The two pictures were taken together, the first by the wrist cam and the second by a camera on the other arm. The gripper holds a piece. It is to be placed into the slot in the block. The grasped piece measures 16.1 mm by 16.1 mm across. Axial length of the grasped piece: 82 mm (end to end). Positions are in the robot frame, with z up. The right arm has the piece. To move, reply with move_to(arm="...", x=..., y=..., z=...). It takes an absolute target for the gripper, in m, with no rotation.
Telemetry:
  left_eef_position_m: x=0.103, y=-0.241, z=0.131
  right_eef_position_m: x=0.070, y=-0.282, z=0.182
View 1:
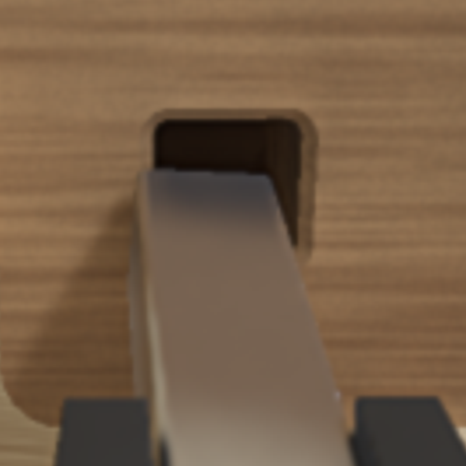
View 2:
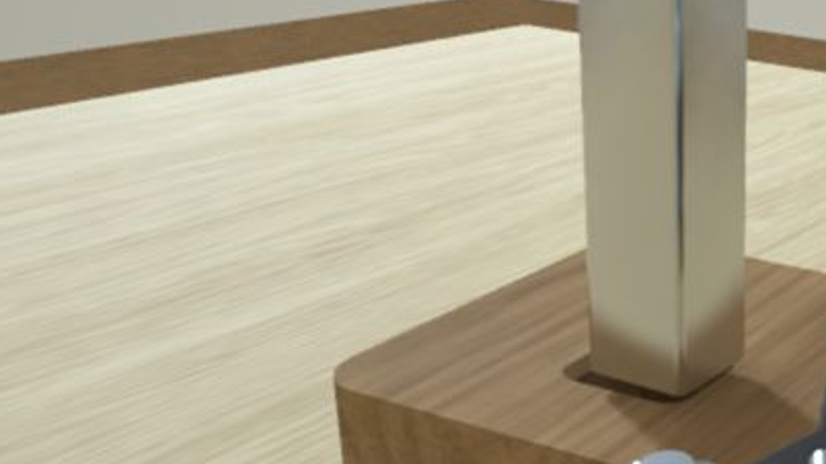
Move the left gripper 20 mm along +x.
move_to(arm="left", x=0.123, y=-0.241, z=0.131)
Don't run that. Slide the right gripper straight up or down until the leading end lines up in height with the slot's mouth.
move_to(arm="right", x=0.070, y=-0.282, z=0.180)
